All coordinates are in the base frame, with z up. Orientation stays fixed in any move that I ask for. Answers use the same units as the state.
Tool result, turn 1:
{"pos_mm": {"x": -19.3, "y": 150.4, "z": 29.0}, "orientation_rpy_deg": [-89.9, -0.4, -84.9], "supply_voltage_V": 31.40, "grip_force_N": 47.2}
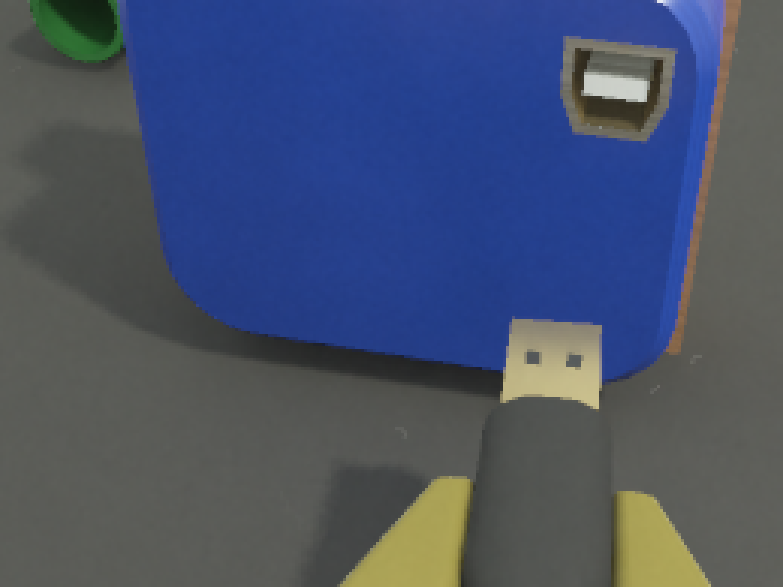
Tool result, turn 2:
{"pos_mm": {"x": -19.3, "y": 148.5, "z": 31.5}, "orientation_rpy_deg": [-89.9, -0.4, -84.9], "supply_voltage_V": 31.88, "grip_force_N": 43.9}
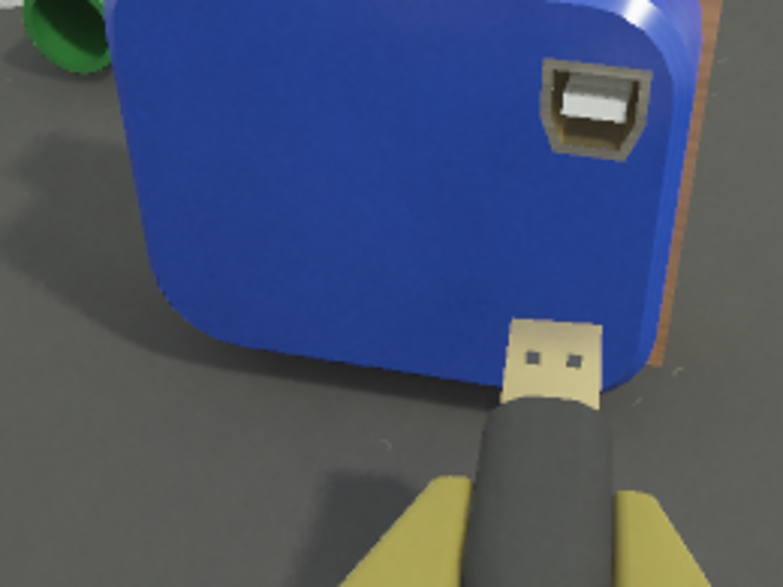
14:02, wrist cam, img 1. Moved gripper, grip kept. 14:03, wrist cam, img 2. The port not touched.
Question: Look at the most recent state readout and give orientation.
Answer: [-89.9, -0.4, -84.9]

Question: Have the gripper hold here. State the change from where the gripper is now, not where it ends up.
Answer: {"x": 0.0, "y": 0.0, "z": 0.0}
